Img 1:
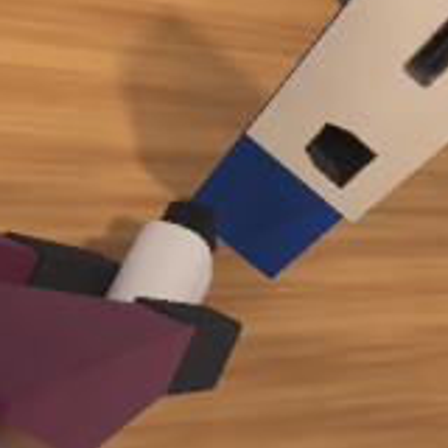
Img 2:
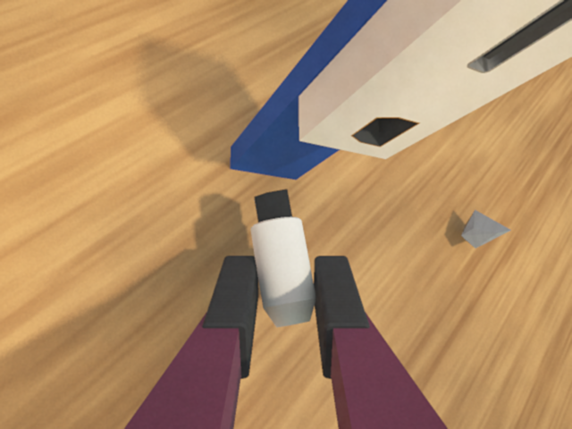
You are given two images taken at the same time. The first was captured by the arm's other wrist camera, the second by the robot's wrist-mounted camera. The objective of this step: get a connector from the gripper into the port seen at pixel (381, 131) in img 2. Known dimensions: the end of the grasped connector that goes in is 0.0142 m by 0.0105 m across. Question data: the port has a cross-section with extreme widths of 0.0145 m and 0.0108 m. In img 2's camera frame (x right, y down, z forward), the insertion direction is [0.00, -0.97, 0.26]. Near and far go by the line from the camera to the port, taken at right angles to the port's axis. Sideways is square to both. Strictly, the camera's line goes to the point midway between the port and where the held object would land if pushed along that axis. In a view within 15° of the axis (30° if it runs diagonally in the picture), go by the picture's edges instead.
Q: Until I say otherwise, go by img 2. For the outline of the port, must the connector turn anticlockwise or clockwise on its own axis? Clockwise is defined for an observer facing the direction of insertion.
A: Clockwise
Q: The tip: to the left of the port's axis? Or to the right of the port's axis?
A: Left
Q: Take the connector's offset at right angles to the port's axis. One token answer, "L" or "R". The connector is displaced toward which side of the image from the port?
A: L
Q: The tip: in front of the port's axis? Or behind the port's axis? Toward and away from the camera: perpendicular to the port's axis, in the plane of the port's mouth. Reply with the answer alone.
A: Behind
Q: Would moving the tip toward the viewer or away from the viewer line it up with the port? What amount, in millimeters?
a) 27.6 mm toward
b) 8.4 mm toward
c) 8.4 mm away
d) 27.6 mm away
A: a
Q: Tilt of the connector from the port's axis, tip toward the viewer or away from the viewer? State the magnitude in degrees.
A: Toward, 2°
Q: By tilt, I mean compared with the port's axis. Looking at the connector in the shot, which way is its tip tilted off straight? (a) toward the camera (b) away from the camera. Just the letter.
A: a
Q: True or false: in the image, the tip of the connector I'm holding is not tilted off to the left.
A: False
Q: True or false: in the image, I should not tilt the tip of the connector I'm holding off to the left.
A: True
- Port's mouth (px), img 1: [337, 154]
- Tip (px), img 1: [194, 221]
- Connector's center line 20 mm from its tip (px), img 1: [159, 290]
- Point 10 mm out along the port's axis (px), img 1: [313, 187]
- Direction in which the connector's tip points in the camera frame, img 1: [0.29, -0.80, 0.53]
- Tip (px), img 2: [271, 198]
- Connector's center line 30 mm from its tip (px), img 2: [287, 291]
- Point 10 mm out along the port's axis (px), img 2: [384, 168]
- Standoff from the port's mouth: 8.0 mm
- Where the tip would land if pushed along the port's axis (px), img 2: [271, 174]
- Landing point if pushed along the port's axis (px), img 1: [212, 198]
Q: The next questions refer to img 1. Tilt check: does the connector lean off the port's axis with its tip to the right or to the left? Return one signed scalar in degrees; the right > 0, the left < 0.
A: -10
